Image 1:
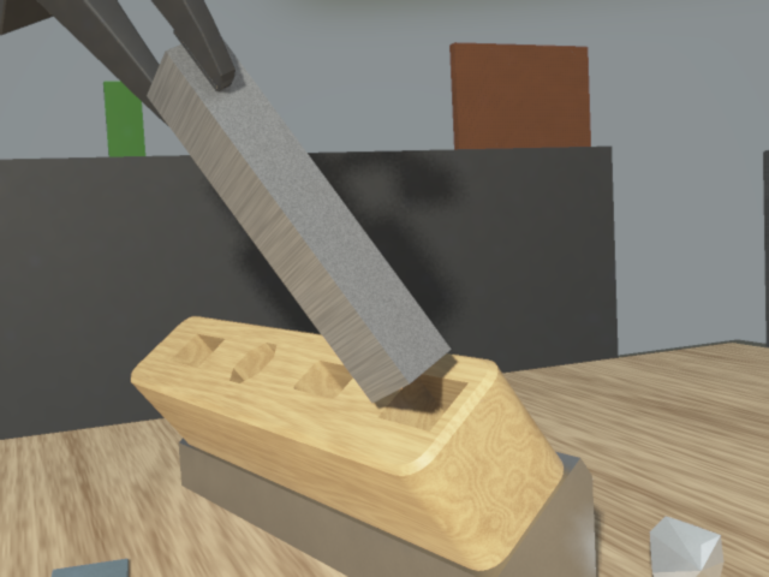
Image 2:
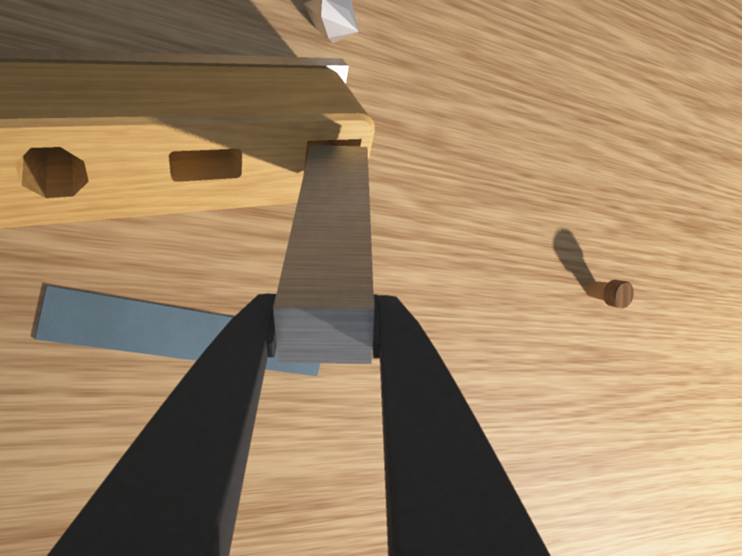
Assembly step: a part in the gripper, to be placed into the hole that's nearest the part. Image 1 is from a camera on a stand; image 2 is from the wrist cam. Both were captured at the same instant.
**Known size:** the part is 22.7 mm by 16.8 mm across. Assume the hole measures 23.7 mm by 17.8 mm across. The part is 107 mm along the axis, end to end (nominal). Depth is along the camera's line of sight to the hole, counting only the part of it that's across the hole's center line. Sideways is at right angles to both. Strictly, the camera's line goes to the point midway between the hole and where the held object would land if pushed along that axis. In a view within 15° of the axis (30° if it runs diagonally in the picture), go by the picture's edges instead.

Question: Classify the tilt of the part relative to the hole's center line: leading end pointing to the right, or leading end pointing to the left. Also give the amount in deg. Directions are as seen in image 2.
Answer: right, 13°

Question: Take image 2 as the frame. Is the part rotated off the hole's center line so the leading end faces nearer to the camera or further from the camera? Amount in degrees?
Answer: further, 22°

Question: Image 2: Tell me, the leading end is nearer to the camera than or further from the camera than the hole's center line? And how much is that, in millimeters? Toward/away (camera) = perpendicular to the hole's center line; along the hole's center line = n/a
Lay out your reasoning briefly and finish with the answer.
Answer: Image 2: leading end at (339, 166), hole at (332, 158)
Image 1: leading end at (410, 377), hole at (422, 400)
Let g be the gap along the axis, d the offset away from image 2's camera, and s the offset to the right in image 2
s ≈ 0.8 mm
In image 2 it looks 3.9 mm out along the axis: 0.62 g + 0.78 d = 3.9
In image 1 it looks 7.0 mm out along the axis: 0.85 g - 0.45 d - 0.28 s = 7.0
Solving: g = 7.8 mm, d = -1.2 mm
Answer: nearer, 1.2 mm

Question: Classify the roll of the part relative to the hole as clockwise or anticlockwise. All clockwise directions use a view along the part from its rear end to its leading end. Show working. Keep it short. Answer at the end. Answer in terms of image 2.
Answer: Across its leading end, its midline runs from (310, 165) to (367, 166)
Matched to the hole, that would run from (310, 162) to (366, 169)
So it's rolled about 6° anticlockwise
Answer: anticlockwise

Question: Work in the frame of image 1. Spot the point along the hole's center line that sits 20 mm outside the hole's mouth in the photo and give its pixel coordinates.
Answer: (383, 349)

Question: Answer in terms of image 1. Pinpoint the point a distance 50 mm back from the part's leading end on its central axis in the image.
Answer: (302, 229)

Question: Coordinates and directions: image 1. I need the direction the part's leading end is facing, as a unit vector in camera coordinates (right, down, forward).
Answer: [0.59, 0.81, -0.01]

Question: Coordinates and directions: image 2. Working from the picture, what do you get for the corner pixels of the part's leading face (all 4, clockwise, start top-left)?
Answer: (310, 145), (367, 146), (366, 186), (311, 184)

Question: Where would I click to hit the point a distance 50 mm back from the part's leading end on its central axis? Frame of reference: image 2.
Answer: (334, 223)

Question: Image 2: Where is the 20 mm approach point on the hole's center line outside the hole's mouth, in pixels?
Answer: (348, 186)

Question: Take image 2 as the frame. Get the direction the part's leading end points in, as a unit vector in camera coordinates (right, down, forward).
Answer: [-0.03, -0.56, 0.83]

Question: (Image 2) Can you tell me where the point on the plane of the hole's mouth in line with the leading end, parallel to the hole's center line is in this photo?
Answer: (332, 155)

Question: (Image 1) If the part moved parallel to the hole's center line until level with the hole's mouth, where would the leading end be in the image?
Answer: (425, 396)
